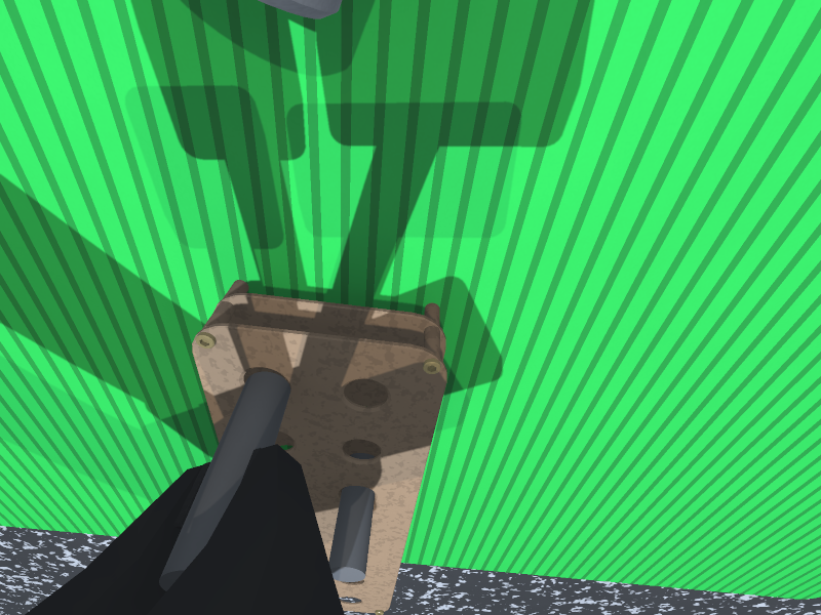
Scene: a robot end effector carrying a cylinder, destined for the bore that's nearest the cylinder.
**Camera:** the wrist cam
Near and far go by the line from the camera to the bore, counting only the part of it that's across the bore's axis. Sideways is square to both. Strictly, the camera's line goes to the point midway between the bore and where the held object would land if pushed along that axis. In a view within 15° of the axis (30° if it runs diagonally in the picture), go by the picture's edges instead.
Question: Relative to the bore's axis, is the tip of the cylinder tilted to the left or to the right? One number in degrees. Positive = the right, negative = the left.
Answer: -2

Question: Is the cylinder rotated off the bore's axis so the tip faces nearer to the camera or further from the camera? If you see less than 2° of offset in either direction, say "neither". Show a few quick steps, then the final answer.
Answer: If it were straight, the cylinder would be seen about 52° from end-on
It's seen about 48° from end-on
Its back end leans 52 - 48 = 4° nearer to the camera, so its tip points further from the camera
So: Further

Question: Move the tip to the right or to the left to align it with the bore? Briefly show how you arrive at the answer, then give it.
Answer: Tip at (268, 387), bore at (265, 384)
Gap along the axis ≈ 0.7 mm
Pushed straight in, it lands at (269, 386)
Its miss has a component of 3.9 px to the right
Scale that way ≈ 3.39 px/mm
Offset = 3.9 / 3.39 = 1.2 mm
So: Left

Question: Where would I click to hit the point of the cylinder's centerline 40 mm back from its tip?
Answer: (220, 517)

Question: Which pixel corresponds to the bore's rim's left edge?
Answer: (243, 377)

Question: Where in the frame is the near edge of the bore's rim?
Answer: (271, 371)

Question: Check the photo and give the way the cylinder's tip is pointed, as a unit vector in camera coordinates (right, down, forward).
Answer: [-0.02, -0.56, 0.83]

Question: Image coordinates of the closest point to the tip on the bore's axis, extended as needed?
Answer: (264, 386)

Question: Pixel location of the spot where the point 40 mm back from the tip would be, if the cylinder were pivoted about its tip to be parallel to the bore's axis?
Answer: (212, 523)

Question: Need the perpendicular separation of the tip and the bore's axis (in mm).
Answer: 1.2 mm
